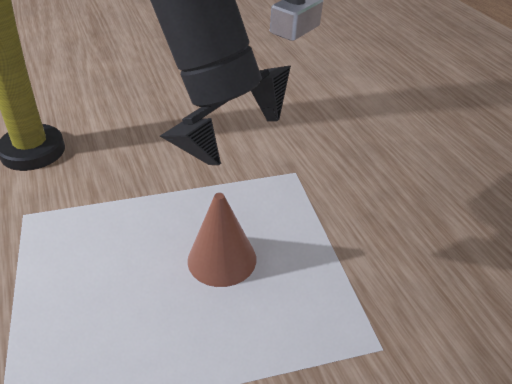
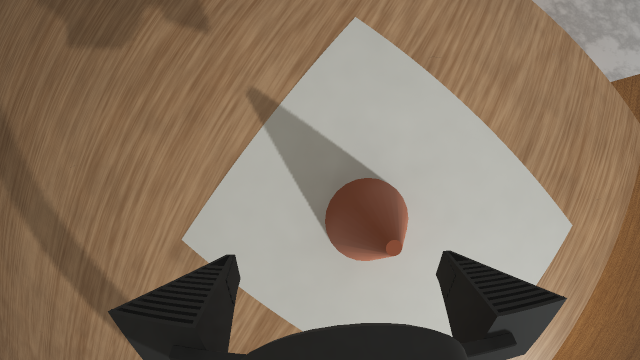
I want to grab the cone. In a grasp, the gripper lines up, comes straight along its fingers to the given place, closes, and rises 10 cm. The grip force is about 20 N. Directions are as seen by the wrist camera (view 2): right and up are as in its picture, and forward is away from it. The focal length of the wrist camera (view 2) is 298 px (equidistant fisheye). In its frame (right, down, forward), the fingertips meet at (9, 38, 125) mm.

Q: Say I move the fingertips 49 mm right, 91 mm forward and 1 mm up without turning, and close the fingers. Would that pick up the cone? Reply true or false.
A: true

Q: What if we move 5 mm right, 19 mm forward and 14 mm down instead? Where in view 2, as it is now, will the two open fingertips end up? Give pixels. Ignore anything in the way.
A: (258, 281) and (432, 277)

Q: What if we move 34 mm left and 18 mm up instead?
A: (168, 223) and (368, 225)

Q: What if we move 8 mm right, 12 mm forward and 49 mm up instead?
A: (259, 157) and (447, 157)

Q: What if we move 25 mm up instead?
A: (236, 211) and (441, 209)

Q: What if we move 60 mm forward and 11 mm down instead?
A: (263, 256) and (403, 254)

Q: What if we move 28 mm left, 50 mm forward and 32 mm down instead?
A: (220, 289) and (363, 291)

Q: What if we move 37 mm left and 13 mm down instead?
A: (167, 286) and (358, 294)
